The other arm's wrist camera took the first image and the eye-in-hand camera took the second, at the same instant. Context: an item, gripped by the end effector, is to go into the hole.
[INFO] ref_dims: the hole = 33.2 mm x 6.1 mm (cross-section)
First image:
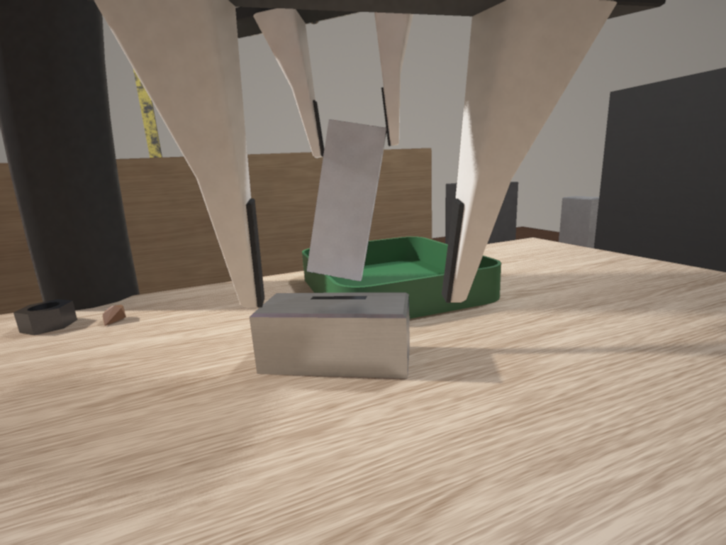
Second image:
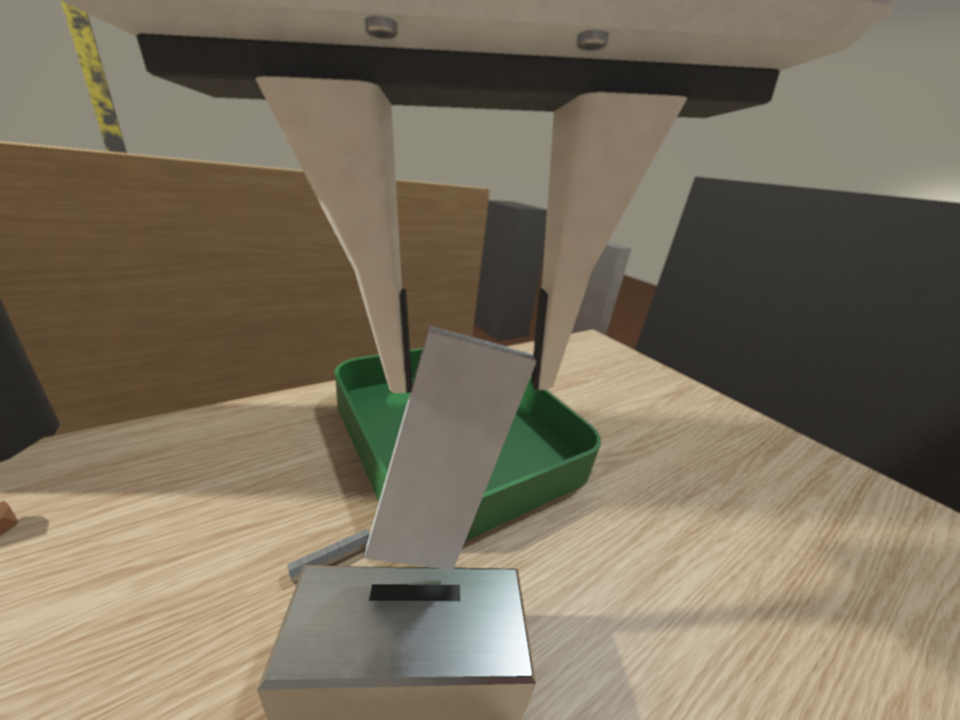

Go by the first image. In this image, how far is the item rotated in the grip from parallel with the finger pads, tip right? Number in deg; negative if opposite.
-17.0
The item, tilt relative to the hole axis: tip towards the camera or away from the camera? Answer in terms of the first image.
towards
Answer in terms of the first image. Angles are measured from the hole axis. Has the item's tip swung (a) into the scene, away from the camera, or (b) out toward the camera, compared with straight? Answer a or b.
b
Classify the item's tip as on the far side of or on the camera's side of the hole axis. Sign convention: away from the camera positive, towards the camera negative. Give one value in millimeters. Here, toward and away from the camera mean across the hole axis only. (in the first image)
6
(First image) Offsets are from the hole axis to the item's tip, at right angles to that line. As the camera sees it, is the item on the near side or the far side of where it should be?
the far side
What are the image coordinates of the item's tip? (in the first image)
(334, 275)
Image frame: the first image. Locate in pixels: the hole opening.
(338, 297)
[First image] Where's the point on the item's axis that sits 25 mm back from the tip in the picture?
(340, 234)
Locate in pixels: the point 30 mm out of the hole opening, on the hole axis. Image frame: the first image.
(335, 247)
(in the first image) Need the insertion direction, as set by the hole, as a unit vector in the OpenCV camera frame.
[0.05, 0.96, 0.26]
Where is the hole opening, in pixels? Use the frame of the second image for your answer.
(415, 592)
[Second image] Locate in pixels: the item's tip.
(410, 558)
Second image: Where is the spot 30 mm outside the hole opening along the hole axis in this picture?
(419, 539)
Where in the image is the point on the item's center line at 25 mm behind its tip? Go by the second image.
(428, 506)
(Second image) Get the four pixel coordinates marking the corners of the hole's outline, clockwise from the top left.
(371, 583), (460, 584), (460, 601), (368, 601)
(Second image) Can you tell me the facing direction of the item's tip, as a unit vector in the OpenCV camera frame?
[-0.31, 0.90, 0.32]
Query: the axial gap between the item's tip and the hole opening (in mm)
12 mm
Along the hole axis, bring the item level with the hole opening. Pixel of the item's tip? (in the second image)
(409, 578)
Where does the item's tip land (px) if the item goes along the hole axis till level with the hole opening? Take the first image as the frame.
(335, 294)
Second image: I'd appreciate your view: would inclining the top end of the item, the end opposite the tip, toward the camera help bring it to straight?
Yes
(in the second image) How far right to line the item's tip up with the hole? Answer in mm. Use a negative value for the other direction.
3
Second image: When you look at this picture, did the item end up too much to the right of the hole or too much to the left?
left
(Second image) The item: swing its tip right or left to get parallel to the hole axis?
right
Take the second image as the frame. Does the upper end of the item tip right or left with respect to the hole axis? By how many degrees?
right, 11.9°
